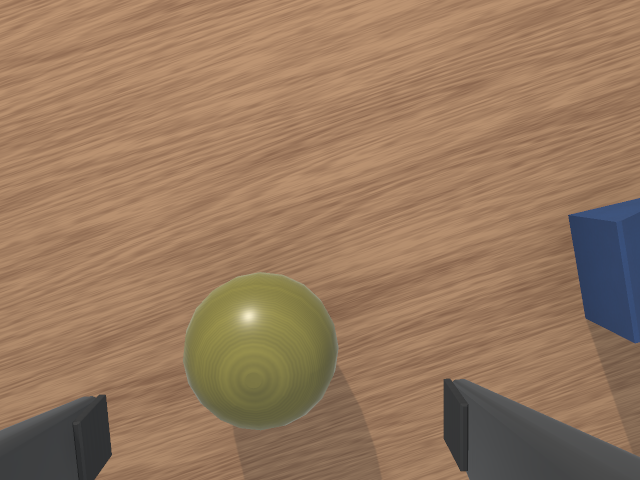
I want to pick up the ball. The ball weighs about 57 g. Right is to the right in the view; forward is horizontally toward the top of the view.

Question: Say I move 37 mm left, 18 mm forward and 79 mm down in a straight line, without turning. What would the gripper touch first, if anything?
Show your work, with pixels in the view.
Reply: Path of the gripper's tip: (277, 416) to (196, 280)
Height above the table: 88 mm to 9 mm
After 62 mm, a finger hits the ball at (330, 325).
Answer: The ball
